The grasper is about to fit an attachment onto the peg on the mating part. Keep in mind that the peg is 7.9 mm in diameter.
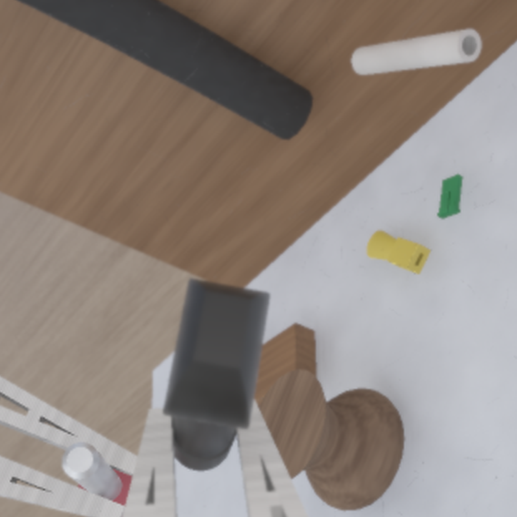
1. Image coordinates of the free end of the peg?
(79, 459)

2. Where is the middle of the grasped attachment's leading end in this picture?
(200, 440)

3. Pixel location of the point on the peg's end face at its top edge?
(80, 446)

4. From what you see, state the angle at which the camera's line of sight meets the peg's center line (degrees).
13.3

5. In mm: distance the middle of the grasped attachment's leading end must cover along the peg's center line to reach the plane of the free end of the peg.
Unclear when looking along the axis: roughly 0 to 12 mm. A look from the side would settle it.

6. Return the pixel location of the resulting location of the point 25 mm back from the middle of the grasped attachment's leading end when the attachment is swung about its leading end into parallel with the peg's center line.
(197, 414)

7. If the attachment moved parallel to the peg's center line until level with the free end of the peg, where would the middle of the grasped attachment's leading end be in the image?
(201, 442)

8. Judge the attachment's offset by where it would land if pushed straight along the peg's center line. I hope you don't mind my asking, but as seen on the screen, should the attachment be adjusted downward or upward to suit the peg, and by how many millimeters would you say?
Downward, 3.9 mm

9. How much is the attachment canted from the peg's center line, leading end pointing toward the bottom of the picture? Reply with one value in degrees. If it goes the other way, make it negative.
0.0

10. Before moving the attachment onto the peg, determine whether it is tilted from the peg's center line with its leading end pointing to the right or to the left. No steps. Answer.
Left

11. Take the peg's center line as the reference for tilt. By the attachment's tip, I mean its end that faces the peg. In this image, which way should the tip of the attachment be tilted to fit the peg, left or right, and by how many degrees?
Right, 3.4 degrees

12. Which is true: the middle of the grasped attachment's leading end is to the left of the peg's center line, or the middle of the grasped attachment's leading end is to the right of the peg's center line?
Right

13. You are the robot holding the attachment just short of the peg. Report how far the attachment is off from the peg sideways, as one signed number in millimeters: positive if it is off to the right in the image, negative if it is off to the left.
+25.4 mm
